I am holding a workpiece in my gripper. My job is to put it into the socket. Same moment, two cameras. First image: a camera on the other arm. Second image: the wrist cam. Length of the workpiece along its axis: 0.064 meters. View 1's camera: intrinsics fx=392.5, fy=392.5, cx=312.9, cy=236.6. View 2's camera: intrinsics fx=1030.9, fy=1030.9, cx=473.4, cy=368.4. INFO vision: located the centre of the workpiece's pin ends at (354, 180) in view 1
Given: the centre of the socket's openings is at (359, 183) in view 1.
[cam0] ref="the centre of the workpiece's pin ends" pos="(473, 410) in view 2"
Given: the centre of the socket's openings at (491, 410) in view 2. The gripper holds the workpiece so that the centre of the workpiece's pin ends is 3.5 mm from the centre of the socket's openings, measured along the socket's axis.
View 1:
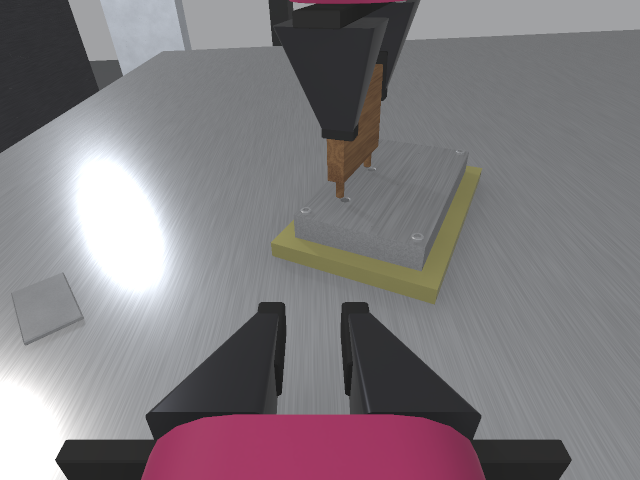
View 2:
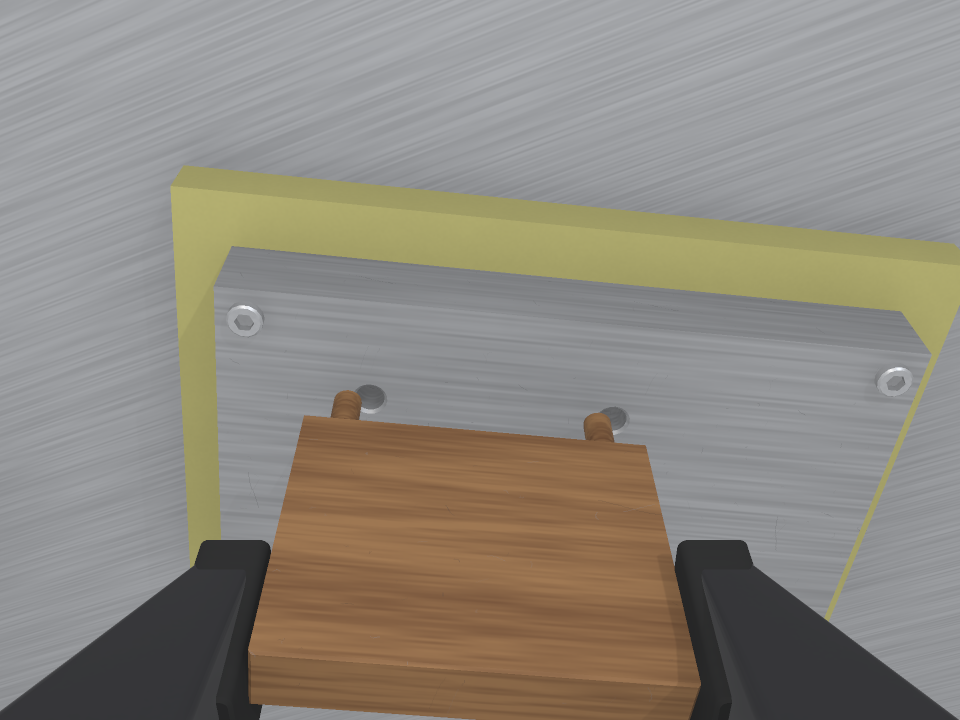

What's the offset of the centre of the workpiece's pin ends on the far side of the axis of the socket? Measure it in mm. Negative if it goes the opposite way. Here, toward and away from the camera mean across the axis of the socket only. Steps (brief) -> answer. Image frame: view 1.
View 1: leading end at (354, 180), socket at (359, 183)
View 2: leading end at (473, 410), socket at (491, 410)
Let g be the gap along the axis, d the offset away from view 1's camera, and s the offset to the right in view 1
s ≈ -3.1 mm
In view 1 it looks 1.8 mm out along the axis: 0.88 g + 0.47 d = 1.8
In view 2 it looks -3.4 mm across the axis (right is positive): 0.97 d + 0.23 s = -3.4
Solving: g = 3.5 mm, d = -2.8 mm
Answer: -2.8
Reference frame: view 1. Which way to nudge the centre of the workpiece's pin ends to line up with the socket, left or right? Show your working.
Leading end at (354, 180), socket at (359, 183)
Gap along the axis ≈ 3.5 mm
Pushed straight in, it lands at (354, 185)
Its miss has a component of 4.8 px left
Scale that way ≈ 1.55 px/mm
Offset = 4.8 / 1.55 = 3.1 mm
Answer: Right
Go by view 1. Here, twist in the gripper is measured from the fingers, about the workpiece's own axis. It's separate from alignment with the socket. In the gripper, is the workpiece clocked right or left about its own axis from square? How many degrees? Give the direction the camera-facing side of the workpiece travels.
Left, 6 degrees
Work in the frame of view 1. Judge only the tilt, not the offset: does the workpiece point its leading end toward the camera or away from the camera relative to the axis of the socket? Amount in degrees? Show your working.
If it were straight, the workpiece would be seen about 63° from end-on
It's seen about 63° from end-on
Its tail end leans 63 - 63 = 0°
Answer: 0 degrees
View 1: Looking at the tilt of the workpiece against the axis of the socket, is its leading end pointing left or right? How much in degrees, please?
0 degrees
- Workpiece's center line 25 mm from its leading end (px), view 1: (355, 143)
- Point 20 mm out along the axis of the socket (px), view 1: (360, 154)
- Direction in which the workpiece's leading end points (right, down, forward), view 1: [0.04, 0.81, 0.58]
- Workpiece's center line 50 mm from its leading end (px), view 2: (473, 614)
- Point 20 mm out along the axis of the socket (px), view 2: (493, 477)
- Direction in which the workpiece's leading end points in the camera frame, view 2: [0.00, -0.54, 0.84]
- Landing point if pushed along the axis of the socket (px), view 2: (473, 400)
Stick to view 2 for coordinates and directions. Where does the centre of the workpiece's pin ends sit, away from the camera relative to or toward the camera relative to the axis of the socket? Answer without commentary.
Toward
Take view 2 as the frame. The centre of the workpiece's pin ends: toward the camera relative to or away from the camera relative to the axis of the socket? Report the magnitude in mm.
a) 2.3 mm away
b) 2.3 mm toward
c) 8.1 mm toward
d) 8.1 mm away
b
